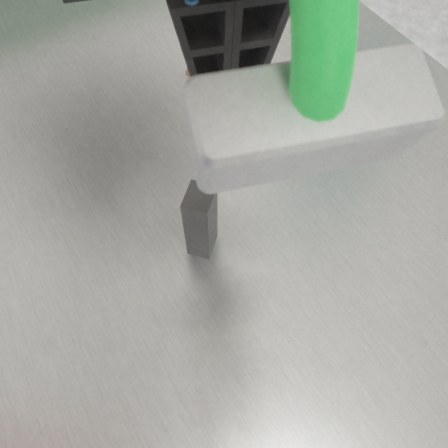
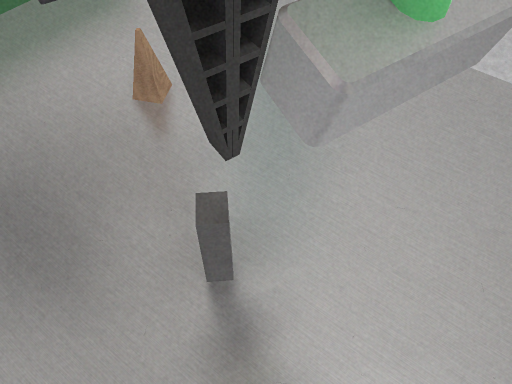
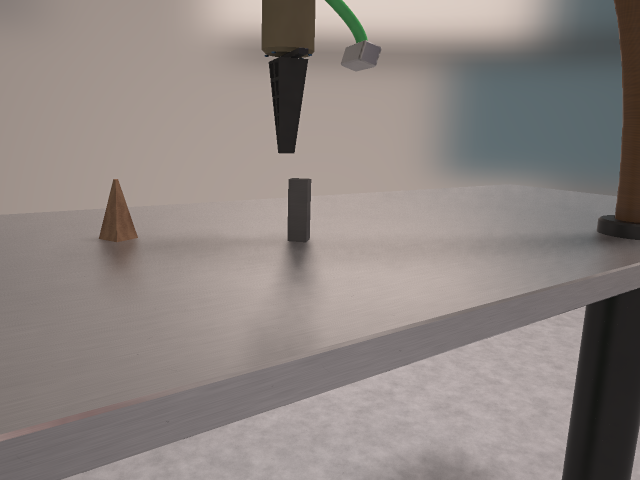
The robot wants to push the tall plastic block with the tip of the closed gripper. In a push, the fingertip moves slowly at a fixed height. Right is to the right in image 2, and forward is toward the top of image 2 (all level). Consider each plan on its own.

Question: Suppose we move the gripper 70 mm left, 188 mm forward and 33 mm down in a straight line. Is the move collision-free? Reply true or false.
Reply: true

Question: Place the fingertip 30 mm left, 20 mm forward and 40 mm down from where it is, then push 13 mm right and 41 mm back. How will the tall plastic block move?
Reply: It starts to tip over.
